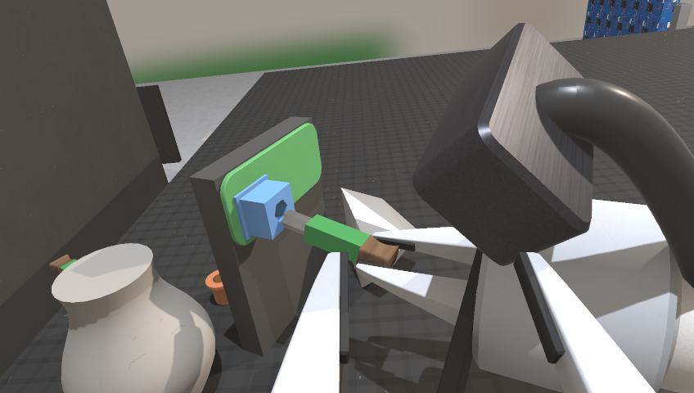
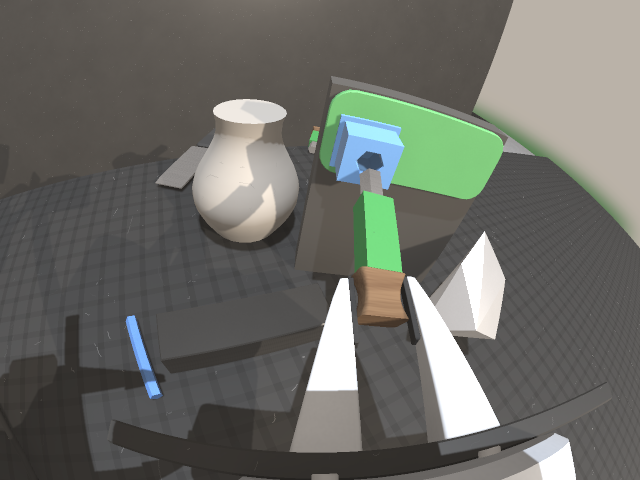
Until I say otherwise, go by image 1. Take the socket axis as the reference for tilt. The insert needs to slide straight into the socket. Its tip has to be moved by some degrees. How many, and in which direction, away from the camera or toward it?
7.2 degrees, away from the camera.

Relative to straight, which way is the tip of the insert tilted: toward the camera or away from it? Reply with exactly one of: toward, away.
toward

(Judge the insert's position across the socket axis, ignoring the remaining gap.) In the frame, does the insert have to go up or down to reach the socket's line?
It has to go up in the frame.

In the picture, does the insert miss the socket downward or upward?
It misses downward in the picture.

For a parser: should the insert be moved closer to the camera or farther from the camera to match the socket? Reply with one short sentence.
It should be moved closer to the camera.

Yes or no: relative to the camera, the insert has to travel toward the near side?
Yes

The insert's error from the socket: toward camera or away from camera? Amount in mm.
Away from camera, 4 mm.

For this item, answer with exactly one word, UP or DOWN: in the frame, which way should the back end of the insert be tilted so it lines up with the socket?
UP

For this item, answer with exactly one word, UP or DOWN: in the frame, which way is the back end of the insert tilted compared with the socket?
DOWN

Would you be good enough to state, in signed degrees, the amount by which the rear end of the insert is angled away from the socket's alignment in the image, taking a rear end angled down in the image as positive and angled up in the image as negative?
+10.9°

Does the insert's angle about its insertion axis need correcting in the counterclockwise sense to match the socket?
Yes.
